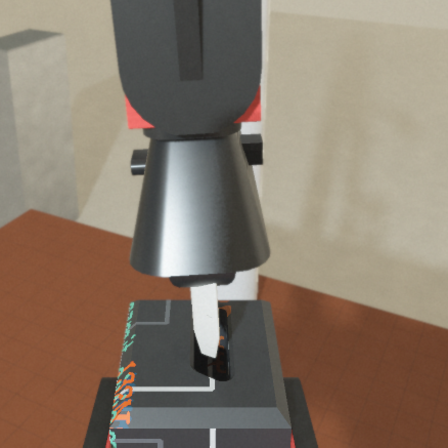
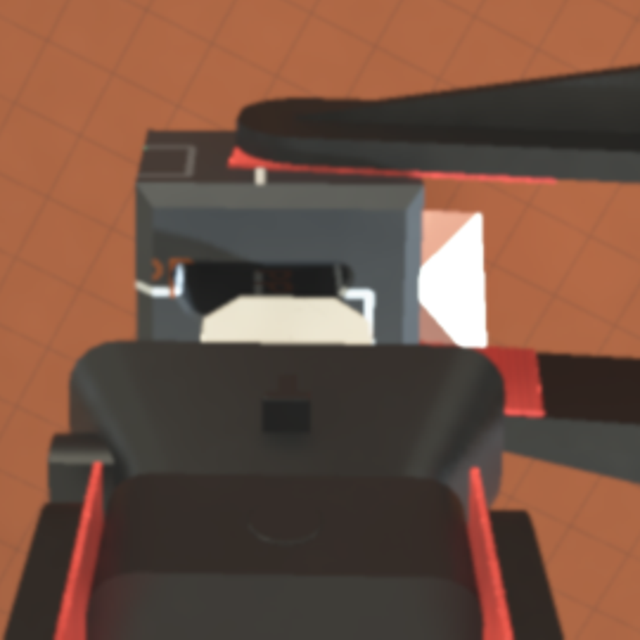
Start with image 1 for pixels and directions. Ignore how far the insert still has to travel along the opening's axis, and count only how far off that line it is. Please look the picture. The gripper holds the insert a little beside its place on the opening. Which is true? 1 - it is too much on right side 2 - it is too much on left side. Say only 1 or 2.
2
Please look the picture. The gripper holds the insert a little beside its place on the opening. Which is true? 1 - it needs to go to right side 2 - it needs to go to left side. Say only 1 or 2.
1
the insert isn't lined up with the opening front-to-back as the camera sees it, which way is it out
forward, toward the camera
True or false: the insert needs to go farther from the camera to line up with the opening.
True
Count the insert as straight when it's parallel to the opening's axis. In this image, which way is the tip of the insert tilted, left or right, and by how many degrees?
Right, 3.4 degrees
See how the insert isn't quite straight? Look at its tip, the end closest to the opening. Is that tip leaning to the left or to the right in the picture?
Right
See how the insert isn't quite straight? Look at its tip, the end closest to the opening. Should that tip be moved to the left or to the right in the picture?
Left
